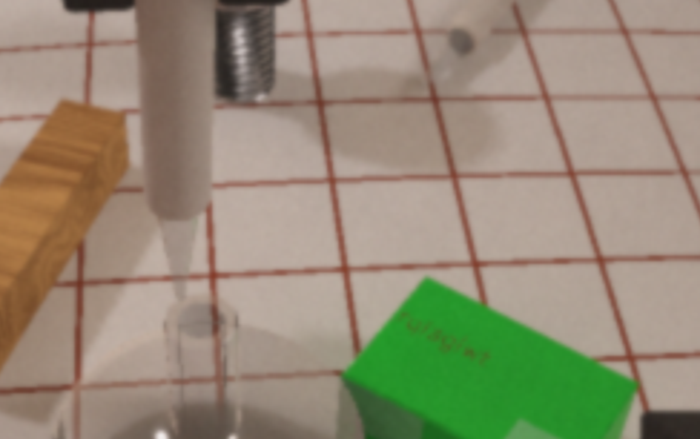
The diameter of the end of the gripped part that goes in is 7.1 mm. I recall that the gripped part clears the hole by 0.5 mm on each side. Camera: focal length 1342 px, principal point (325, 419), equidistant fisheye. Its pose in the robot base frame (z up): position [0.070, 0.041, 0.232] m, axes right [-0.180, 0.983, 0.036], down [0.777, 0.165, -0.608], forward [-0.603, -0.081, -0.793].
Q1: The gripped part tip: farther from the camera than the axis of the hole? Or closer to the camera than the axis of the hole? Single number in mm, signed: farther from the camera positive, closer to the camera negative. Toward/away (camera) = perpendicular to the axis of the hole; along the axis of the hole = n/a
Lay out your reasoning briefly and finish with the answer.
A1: Lower end at (180, 298), hole at (200, 320)
Gap along the axis ≈ 6.5 mm
Pushed straight in, it lands at (181, 323)
Its miss has a component of 2.6 px closer to the camera
Scale that way ≈ 4.38 px/mm
Offset = 2.6 / 4.38 = 0.6 mm
Answer: -0.6
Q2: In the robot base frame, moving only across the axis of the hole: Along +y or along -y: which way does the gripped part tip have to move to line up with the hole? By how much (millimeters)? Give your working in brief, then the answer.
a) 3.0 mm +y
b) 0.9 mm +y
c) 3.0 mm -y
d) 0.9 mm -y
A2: Move right ≈ 3.3 mm, along [-0.29, 0.96, 0.00]
Move farther from the camera ≈ 0.6 mm, along [-0.96, -0.29, 0.00]
y: 3.3 × 0.96 + 0.6 × -0.29 = 3.0 mm
Answer: a
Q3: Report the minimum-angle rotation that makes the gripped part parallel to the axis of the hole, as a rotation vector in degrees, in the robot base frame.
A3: [4, -8, 0]
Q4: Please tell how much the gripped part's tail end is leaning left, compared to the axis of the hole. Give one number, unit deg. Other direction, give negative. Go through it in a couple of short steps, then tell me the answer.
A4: Lower end at (180, 298)
50 mm back along its center line: (176, 95)
If it were straight, that would be at (165, 57)
The difference has a component of 9.1 px right
At about 7.23 px/mm, that's 9.1 / 7.23 = 1.3 mm
Its tail end leans asin(1.3 / 50) = 1° that way, so its lower end points left
Answer: -1
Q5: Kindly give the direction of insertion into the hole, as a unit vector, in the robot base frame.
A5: [0.00, 0.00, -1.00]
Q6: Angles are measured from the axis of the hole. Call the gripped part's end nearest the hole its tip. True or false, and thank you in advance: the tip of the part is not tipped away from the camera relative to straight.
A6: False
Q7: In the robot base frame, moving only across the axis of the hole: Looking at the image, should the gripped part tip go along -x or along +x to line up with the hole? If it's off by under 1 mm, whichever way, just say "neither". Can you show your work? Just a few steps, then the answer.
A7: Move right ≈ 3.3 mm, along [-0.29, 0.96, 0.00]
Move farther from the camera ≈ 0.6 mm, along [-0.96, -0.29, 0.00]
x: 3.3 × -0.29 + 0.6 × -0.96 = -1.5 mm
Answer: -x
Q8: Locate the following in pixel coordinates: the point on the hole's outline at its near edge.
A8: (202, 338)
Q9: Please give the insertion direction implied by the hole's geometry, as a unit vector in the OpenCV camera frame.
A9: [-0.04, 0.61, 0.79]
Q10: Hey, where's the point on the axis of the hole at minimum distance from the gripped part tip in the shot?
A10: (199, 294)
